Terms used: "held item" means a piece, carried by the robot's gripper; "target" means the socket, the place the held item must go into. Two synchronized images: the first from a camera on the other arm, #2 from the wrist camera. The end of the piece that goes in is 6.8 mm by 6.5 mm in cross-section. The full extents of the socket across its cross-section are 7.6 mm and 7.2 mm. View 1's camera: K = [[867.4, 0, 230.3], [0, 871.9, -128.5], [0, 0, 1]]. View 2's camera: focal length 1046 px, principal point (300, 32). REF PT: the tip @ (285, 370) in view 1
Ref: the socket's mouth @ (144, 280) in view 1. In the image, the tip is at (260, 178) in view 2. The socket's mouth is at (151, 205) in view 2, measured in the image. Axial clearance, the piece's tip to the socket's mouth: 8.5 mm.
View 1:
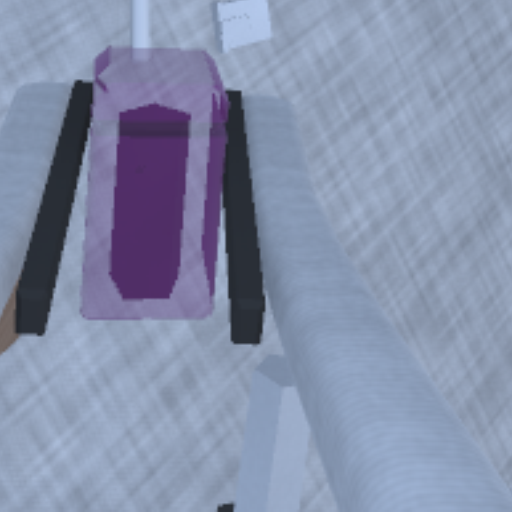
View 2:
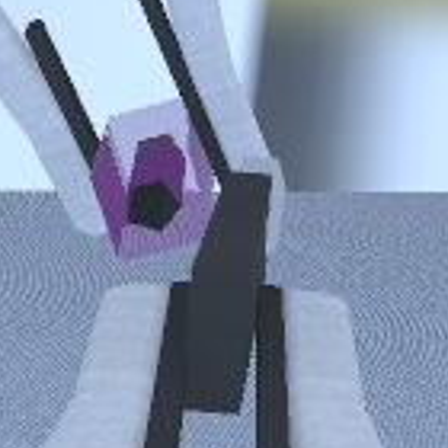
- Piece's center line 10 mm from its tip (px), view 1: (272, 463)
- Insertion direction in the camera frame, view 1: [0.08, -0.99, -0.12]
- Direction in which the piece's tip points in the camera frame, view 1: [0.14, -0.99, 0.02]
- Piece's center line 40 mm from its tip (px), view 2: (224, 310)
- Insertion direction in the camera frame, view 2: [-0.07, -0.25, 0.97]
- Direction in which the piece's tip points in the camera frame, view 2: [0.04, -0.15, 0.99]
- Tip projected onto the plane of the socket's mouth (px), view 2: (257, 153)
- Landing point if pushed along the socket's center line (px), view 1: (292, 296)
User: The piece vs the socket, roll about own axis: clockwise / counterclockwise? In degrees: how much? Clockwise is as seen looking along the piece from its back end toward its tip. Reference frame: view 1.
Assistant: Clockwise, 19°
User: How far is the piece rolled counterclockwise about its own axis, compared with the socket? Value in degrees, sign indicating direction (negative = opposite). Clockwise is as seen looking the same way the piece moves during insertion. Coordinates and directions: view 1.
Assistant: -19
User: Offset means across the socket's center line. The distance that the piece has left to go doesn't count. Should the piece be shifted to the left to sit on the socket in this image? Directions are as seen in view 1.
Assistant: Yes
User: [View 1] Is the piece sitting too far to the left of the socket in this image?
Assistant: No
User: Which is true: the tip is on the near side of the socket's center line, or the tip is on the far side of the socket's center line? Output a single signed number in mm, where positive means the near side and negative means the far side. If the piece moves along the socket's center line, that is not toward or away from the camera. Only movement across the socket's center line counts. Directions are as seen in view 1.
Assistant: 0
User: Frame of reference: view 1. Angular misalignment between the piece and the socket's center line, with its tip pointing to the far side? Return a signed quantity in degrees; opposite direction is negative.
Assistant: 8
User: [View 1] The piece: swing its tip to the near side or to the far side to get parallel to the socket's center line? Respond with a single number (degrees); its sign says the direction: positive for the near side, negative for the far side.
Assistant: 8
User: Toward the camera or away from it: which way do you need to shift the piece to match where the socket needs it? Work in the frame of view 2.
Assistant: Away
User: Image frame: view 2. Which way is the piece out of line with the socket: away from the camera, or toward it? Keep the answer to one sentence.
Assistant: It is out of line toward the camera.
